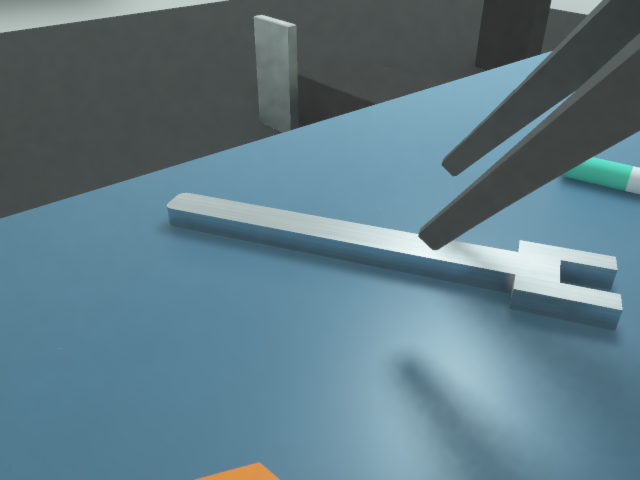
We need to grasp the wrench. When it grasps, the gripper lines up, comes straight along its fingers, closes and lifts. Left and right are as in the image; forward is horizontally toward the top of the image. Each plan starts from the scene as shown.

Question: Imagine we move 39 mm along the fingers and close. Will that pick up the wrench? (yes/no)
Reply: yes

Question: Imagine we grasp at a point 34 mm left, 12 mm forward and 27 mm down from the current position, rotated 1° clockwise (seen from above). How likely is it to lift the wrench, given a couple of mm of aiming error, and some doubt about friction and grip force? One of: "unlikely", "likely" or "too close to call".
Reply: likely

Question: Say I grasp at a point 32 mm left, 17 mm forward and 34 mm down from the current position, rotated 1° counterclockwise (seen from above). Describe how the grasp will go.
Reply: It's held firmly, and lifts cleanly.

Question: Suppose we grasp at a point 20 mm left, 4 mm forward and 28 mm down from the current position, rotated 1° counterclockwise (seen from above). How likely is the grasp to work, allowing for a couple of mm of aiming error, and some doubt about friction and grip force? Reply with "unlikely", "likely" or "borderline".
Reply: likely

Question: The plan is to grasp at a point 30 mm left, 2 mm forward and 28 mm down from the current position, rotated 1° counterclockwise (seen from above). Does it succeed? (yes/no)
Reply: yes

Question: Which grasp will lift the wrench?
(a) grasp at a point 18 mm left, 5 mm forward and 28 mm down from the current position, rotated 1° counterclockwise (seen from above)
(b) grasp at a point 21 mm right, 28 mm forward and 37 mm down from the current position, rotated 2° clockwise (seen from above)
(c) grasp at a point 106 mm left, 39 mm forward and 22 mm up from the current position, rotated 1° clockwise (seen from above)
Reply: (a)
